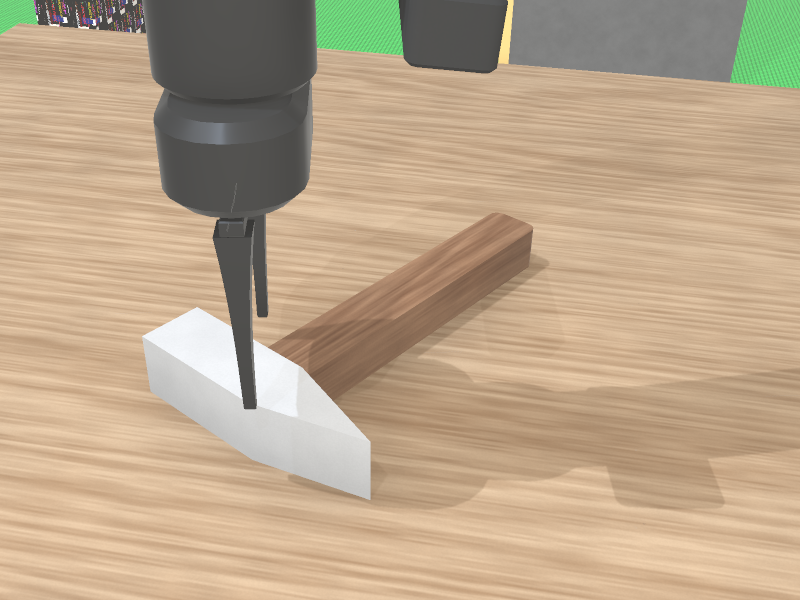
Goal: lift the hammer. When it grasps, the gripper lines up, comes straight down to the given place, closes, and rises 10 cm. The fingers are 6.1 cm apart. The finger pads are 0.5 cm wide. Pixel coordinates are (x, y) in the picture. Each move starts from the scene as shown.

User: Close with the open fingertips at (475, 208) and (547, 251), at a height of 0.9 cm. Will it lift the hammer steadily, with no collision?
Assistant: No.

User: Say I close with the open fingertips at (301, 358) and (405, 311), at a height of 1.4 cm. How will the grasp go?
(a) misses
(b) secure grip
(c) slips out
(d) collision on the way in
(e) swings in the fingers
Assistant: d

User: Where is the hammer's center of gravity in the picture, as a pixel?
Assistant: (262, 384)
